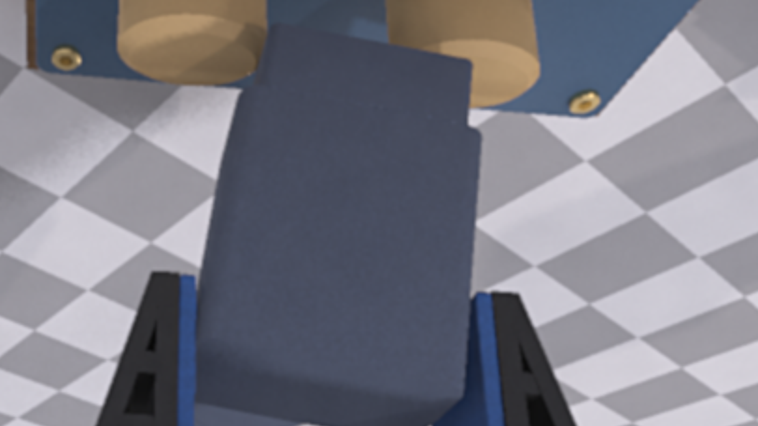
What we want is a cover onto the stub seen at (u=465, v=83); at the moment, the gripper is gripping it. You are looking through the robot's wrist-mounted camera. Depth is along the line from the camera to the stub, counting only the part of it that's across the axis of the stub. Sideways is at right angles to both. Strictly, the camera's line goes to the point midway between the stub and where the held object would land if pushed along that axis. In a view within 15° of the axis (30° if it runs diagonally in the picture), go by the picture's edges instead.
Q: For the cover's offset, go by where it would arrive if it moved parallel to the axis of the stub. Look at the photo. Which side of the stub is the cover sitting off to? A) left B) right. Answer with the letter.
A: A
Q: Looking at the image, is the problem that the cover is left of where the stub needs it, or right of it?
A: It's left of it.
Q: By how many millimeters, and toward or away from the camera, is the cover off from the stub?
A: 7.5 mm toward the camera.
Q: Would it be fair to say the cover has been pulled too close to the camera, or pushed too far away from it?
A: pulled
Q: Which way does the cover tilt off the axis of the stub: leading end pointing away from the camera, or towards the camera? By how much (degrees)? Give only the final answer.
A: away, 4 degrees
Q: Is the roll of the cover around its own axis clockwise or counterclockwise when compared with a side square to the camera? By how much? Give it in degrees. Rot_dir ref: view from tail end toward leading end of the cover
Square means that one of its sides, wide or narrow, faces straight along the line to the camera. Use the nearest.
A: clockwise, 12 degrees
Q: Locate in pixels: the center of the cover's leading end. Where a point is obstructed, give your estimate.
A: (351, 91)
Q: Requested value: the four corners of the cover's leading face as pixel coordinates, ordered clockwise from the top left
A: (271, 19), (477, 58), (421, 154), (243, 119)
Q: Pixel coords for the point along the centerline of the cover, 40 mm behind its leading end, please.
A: (319, 329)
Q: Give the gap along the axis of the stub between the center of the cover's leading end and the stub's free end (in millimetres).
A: 3.4 mm
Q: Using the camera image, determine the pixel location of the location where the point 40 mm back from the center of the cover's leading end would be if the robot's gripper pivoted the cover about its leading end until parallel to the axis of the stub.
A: (363, 336)
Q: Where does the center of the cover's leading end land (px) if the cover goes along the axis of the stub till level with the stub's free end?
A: (350, 72)
